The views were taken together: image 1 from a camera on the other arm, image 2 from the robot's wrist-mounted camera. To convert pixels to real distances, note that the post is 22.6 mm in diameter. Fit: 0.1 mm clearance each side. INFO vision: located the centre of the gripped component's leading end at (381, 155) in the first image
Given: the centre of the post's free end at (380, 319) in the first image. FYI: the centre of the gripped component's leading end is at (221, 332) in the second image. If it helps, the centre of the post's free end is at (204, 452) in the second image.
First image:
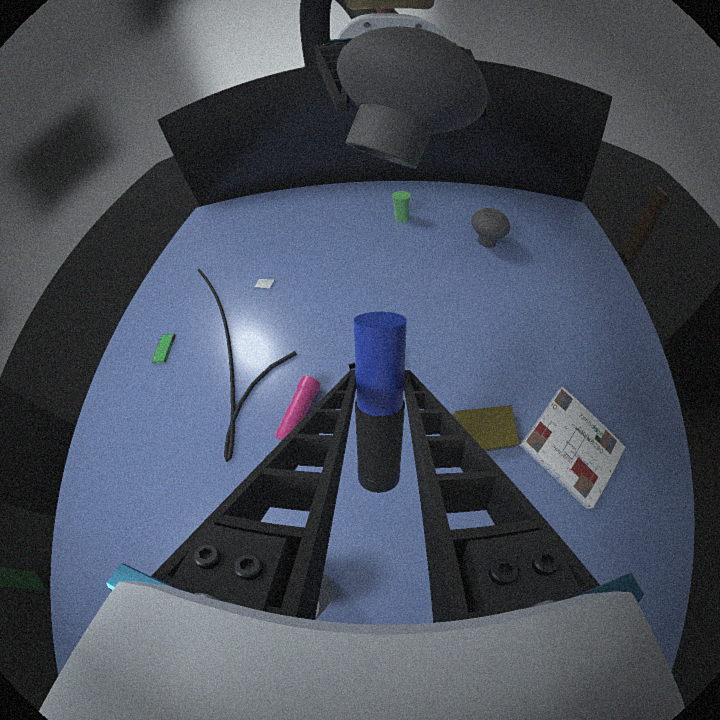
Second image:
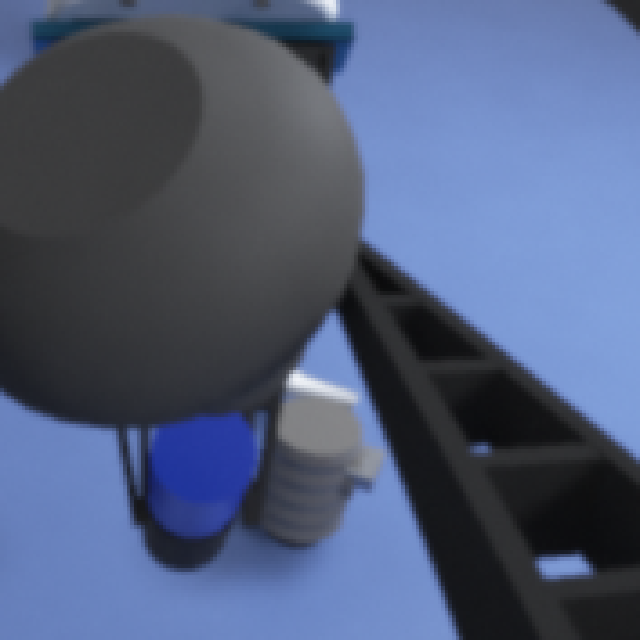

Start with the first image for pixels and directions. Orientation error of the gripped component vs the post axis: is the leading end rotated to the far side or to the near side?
Far side
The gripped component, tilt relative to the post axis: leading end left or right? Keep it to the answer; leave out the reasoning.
Left
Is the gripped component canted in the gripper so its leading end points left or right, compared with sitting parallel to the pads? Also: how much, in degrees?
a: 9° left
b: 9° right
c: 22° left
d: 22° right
c
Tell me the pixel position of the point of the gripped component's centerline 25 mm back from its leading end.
(403, 100)
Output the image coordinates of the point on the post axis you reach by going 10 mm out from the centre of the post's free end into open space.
(379, 296)
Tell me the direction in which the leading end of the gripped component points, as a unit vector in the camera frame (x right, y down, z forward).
[-0.33, 0.77, 0.54]
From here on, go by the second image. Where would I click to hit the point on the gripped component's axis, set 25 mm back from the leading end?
(165, 249)
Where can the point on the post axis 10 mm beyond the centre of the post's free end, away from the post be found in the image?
(207, 440)
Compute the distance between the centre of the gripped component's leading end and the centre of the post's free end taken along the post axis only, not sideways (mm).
67.7
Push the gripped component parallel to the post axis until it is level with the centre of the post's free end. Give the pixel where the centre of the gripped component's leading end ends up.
(197, 444)
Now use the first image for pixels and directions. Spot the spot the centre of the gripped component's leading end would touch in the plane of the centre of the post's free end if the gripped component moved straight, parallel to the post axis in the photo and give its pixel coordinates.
(383, 320)
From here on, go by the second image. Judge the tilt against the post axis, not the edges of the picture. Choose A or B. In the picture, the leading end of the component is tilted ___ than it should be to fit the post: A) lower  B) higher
A
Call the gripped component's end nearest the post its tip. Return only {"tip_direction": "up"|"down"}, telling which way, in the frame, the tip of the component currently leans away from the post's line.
{"tip_direction": "down"}
